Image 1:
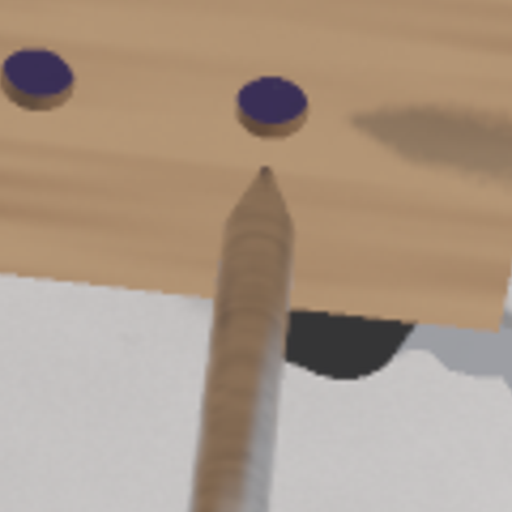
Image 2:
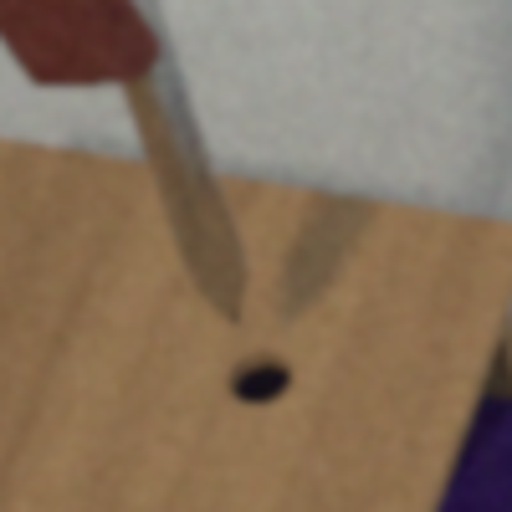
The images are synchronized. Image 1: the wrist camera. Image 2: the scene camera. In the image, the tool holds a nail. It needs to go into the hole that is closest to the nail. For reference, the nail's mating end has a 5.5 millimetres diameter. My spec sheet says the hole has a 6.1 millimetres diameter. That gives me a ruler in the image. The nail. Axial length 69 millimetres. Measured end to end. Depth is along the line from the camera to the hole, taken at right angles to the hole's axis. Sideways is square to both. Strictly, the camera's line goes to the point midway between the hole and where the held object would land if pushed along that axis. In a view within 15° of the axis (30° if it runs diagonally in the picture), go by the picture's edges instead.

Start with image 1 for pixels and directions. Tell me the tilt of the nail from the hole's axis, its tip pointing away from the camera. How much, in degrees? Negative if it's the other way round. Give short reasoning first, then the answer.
Tip at [266, 169]
30 mm back along its center line: [238, 421]
If it were straight, that would be at [246, 424]
The difference has a component of 2.0 px towards the camera
At about 10.94 px/mm, that's 2.0 / 10.94 = 0.2 mm
Its rear end leans asin(0.2 / 30) = 0° that way
Final answer: 0
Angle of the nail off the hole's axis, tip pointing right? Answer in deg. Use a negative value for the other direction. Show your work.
Tip at [266, 169]
30 mm back along its center line: [238, 421]
If it were straight, that would be at [246, 424]
The difference has a component of 8.7 px left
At about 14.53 px/mm, that's 8.7 / 14.53 = 0.6 mm
Its rear end leans asin(0.6 / 30) = 1° that way, so its tip points right
Final answer: 1
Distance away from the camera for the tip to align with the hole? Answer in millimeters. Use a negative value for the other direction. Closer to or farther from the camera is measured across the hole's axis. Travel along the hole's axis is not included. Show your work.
Image 1: tip at [266, 169], hole at [271, 108]
Image 2: tip at [235, 321], hole at [260, 378]
Let g be the gap along the axis, d the offset away from image 1's camera, and s the offset to the right in image 1
s ≈ 0.0 mm
In image 1 it looks 4.7 mm out along the axis: 0.56 g + 0.83 d = 4.7
In image 2 it looks 5.7 mm out along the axis: 0.59 g - 0.41 d + 0.7 s = 5.7
Solving: g = 9.3 mm, d = -0.6 mm
Final answer: 0.6
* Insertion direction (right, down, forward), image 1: [0.04, -0.66, 0.75]
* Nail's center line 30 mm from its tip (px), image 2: [171, 134]
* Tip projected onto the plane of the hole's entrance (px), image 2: [253, 377]
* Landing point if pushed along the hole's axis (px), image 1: [271, 101]
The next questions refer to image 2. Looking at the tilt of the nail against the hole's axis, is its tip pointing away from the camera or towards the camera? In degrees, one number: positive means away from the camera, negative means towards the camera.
1
